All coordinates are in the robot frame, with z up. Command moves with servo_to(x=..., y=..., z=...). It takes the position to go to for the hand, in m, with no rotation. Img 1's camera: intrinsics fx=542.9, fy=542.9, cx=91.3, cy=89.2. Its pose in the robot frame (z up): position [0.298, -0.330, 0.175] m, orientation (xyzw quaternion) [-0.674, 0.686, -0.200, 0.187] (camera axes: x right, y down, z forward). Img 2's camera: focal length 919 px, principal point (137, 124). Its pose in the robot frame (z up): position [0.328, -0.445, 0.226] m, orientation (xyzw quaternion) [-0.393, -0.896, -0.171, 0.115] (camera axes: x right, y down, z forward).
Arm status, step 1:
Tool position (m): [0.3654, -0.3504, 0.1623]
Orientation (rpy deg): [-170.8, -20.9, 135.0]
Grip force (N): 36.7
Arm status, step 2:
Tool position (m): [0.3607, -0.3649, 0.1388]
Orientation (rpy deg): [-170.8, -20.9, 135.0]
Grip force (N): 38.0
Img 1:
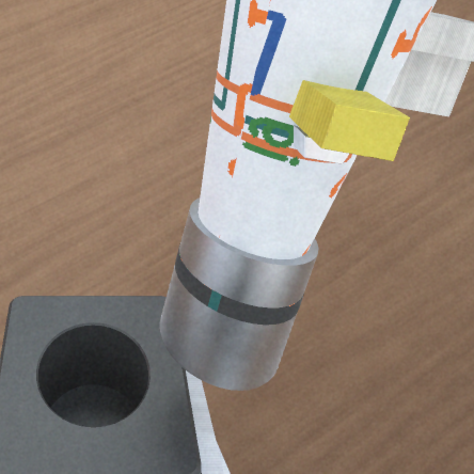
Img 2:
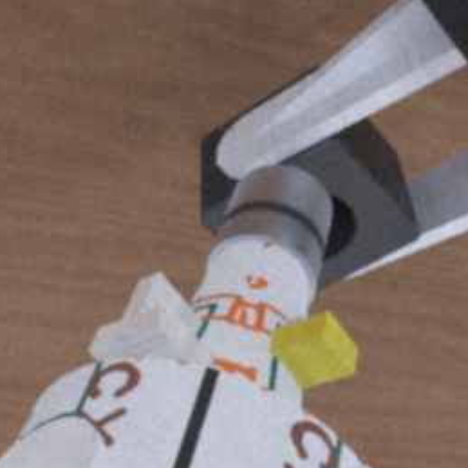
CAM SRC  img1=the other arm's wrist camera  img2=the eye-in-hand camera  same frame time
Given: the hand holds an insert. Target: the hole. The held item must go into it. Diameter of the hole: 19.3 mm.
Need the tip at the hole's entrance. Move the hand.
servo_to(x=0.3586, y=-0.3460, z=0.1238)
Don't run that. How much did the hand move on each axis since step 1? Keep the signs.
[-0.0047, -0.0145, -0.0235]
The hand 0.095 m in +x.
servo_to(x=0.4557, y=-0.3649, z=0.1388)
